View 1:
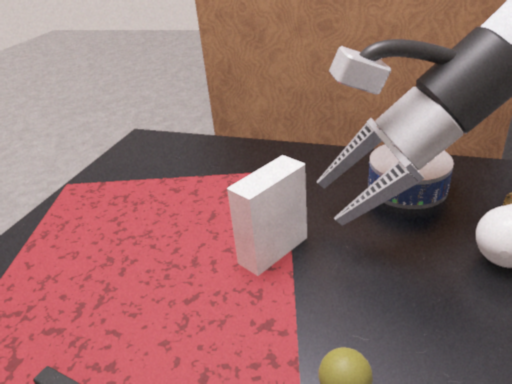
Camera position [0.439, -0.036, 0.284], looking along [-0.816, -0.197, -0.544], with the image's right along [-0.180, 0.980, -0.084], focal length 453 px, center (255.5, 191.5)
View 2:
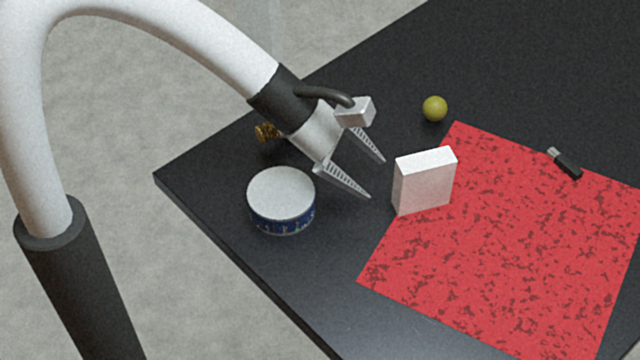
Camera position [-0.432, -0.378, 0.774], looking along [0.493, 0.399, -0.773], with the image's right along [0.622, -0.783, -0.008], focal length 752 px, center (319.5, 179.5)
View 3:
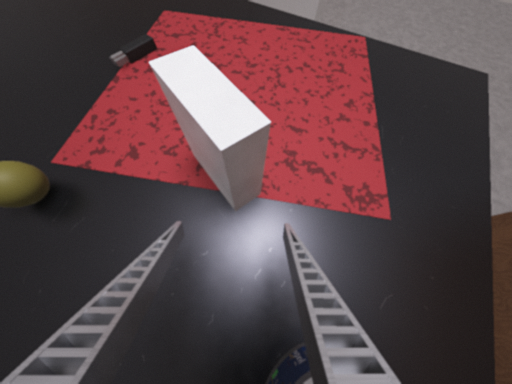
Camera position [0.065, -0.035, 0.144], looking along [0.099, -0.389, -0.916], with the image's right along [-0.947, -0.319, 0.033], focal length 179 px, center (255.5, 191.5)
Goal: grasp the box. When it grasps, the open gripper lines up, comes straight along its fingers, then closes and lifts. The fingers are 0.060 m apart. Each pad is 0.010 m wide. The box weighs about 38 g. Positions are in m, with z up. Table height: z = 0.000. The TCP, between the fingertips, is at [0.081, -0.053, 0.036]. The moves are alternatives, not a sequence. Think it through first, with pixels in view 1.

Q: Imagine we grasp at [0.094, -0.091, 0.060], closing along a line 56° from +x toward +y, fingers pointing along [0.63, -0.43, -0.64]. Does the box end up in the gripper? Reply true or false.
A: Open fingertips: [262, 177] and [311, 198]
Their height above the table: 0.060 m
Way in: clear.
The fingers overlap it by 0.021 m from their tips.
Width at the pads: 0.025 m
Once gripped, the pads press on it head-on.
Weight: about 38 g
Center of mass: [270, 215]
The pads can hold that.
Answer: true

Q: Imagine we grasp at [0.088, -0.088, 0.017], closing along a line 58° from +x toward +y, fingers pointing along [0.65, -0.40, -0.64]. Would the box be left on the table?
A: Open fingertips: [268, 210] and [316, 232]
Their height above the table: 0.017 m
Way in: clear.
The fingers overlap it by 0.012 m from their tips.
Width at the pads: 0.026 m
Once gripped, the pads press on it head-on.
Weight: about 38 g
Center of mass: [270, 215]
The pads can hold that.
Answer: No.

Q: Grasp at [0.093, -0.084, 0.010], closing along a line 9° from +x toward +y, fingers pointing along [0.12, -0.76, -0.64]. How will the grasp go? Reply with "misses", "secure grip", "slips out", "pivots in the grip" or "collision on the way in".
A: Open fingertips: [297, 250] and [294, 212]
Their height above the table: 0.010 m
Way in: clear.
The fingers overlap it by 0.018 m from their tips.
They meet a corner or a slope.
That's too steep for friction to hold.
Answer: slips out

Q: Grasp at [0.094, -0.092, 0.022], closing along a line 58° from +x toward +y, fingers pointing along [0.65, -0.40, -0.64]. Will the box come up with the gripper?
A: Open fingertips: [263, 210] and [312, 232]
Their height above the table: 0.022 m
Way in: clear.
The fingers overlap it by 0.022 m from their tips.
Width at the pads: 0.026 m
Once gripped, the pads press on it head-on.
Weight: about 38 g
Center of mass: [270, 215]
The pads can hold that.
Answer: Yes

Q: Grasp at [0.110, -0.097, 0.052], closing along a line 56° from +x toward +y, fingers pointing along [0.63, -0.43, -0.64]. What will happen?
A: Open fingertips: [254, 193] and [303, 216]
Their height above the table: 0.052 m
Way in: clear.
The fingers overlap it by 0.042 m from their tips.
Width at the pads: 0.027 m
Once gripped, the pads press on it head-on.
Weight: about 38 g
Center of mass: [270, 215]
The pads can hold that.
Answer: It's held firmly, and lifts cleanly.

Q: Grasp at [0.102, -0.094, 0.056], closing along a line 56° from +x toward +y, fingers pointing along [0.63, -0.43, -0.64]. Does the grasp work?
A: Open fingertips: [258, 185] and [308, 208]
Their height above the table: 0.056 m
Way in: clear.
The fingers overlap it by 0.031 m from their tips.
Width at the pads: 0.026 m
Once gripped, the pads press on it head-on.
Weight: about 38 g
Center of mass: [270, 215]
The pads can hold that.
Answer: Yes.
